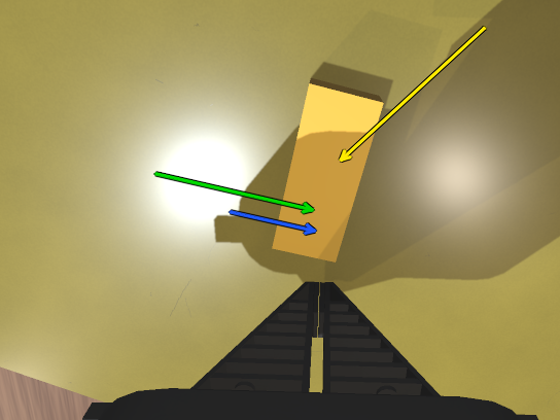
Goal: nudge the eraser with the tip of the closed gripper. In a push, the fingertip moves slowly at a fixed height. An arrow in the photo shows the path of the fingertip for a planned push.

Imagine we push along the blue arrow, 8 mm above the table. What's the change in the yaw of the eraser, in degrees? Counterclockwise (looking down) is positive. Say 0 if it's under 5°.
32
